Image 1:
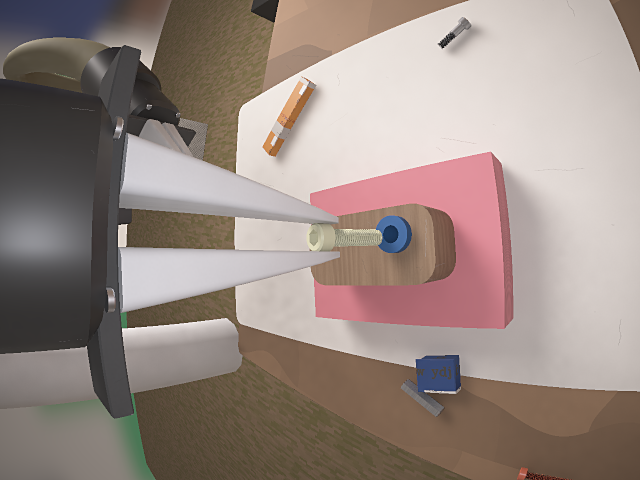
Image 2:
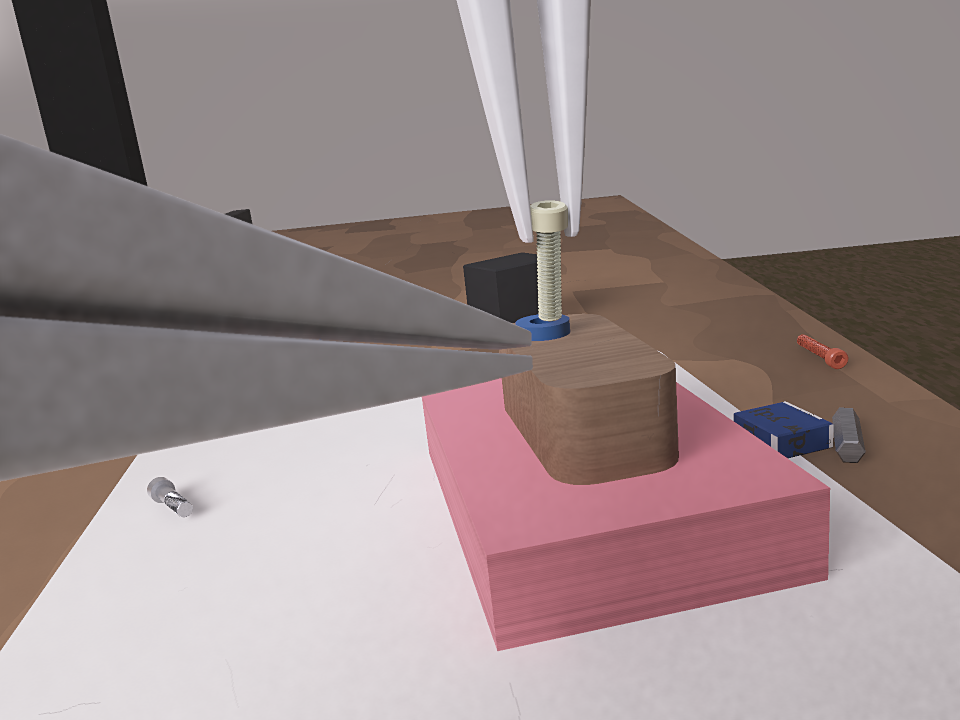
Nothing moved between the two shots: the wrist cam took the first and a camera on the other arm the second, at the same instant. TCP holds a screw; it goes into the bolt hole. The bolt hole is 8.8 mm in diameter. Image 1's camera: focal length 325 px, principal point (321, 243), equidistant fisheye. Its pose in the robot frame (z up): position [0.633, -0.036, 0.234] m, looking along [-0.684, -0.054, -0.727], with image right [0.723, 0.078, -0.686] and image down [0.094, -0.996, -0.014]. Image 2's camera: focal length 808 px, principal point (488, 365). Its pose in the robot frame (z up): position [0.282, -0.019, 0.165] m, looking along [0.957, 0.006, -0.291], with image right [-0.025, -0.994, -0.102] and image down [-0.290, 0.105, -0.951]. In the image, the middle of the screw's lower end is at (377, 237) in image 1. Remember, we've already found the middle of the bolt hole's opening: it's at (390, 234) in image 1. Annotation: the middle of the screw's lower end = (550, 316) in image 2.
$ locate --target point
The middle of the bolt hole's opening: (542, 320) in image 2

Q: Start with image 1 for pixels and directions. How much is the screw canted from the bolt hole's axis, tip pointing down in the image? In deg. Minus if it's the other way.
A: -2
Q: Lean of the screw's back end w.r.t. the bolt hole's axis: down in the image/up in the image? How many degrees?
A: Down, 2 degrees
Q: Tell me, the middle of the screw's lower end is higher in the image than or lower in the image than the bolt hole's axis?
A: Lower
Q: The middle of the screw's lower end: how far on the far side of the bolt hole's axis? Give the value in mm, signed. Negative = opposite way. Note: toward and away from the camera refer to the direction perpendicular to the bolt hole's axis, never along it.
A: +6
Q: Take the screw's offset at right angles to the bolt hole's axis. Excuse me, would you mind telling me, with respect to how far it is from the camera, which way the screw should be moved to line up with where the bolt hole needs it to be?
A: Nearer the camera
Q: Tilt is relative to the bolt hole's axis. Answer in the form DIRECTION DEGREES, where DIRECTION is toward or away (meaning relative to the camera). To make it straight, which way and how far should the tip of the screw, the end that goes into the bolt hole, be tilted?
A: away 10
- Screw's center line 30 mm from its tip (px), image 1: (328, 237)
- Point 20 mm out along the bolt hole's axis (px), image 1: (367, 232)
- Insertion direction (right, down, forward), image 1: [0.69, 0.01, 0.73]
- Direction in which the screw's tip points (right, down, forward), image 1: [0.81, -0.01, 0.59]
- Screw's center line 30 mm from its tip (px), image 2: (548, 230)
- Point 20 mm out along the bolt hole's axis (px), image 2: (537, 262)
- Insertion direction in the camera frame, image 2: [0.10, 0.95, 0.29]
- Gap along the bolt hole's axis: 3 mm
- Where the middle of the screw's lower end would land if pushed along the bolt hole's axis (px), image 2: (550, 324)
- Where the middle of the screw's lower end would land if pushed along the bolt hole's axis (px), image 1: (379, 237)
